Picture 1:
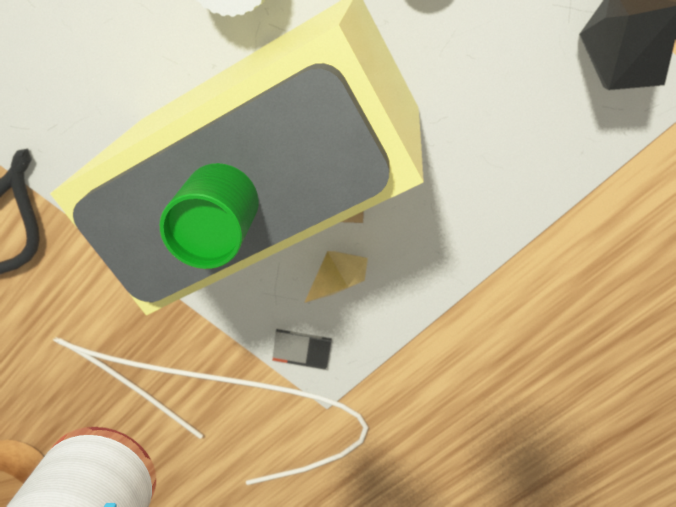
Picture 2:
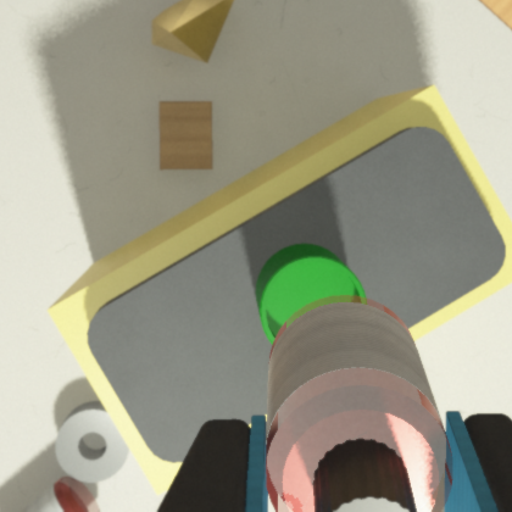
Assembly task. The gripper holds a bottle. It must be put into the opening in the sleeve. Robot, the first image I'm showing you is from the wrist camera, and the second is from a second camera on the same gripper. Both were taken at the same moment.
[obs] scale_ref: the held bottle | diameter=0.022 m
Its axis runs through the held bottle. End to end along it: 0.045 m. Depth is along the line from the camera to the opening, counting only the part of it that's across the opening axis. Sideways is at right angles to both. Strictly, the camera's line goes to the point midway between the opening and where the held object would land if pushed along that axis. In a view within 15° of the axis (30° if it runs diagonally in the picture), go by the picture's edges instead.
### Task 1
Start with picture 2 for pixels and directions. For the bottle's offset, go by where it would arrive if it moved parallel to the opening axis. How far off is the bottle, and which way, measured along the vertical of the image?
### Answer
8.9 mm toward the top

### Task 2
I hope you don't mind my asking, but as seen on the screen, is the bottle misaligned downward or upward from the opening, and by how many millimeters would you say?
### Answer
Upward, 8.9 mm

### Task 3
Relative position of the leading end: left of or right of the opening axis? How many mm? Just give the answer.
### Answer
4.7 mm left

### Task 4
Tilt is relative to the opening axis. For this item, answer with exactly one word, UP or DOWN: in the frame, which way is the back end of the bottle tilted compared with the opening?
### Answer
DOWN

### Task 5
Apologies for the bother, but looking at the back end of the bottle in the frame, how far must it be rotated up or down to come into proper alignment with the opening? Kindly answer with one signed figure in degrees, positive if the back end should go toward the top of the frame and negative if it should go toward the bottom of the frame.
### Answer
+11°

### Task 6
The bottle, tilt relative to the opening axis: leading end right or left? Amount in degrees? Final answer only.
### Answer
4° right
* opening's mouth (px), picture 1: [200, 233]
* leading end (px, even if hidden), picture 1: [104, 469]
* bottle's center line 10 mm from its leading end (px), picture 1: [85, 501]
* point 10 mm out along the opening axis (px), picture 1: [191, 247]
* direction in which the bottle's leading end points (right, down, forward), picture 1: [0.02, -0.29, 0.96]
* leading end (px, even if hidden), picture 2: [342, 360]
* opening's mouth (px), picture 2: [314, 310]
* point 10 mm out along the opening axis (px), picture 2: [318, 317]
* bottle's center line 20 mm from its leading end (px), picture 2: [352, 425]
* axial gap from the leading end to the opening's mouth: 89.7 mm
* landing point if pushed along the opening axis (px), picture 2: [294, 273]
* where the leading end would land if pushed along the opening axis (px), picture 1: [217, 258]

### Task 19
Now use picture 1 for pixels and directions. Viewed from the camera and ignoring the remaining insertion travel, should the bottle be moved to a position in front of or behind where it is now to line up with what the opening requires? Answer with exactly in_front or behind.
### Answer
in_front

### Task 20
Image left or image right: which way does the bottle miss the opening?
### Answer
Image right

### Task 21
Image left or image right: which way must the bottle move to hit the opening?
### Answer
Image left
